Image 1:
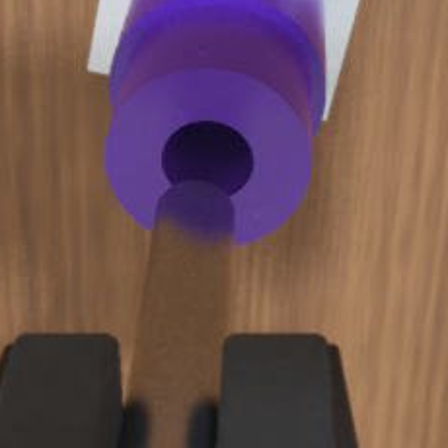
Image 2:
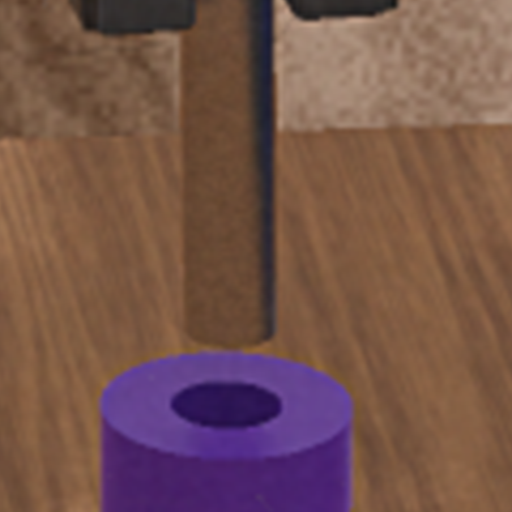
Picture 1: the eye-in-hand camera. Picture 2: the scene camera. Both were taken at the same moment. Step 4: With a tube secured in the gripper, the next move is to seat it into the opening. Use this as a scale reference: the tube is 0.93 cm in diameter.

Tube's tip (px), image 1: (195, 214)
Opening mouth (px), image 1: (207, 161)
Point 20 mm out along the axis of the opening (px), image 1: (194, 254)
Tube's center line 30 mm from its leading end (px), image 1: (178, 373)
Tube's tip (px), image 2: (230, 328)
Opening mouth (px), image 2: (226, 404)
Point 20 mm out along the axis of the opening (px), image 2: (228, 216)
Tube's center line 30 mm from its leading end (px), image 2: (227, 43)
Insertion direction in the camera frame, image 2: [-0.05, 0.84, 0.55]
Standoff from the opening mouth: 6.6 mm
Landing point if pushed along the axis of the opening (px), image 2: (230, 389)
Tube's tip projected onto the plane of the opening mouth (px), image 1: (199, 185)
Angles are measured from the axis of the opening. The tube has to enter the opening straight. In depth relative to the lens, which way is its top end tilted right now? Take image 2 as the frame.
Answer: Toward the lens
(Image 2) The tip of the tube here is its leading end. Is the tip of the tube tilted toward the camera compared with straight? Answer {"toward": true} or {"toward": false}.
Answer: {"toward": false}
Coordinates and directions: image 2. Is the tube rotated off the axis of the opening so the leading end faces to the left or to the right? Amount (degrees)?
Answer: Right, 1.1°
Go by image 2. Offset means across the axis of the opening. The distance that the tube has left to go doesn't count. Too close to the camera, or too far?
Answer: Too far.
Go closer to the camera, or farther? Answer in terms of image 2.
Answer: Closer.
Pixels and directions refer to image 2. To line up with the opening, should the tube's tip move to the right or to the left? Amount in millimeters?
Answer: Left, 0.3 mm
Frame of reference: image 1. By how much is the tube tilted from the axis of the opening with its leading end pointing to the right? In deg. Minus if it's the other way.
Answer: -1.2
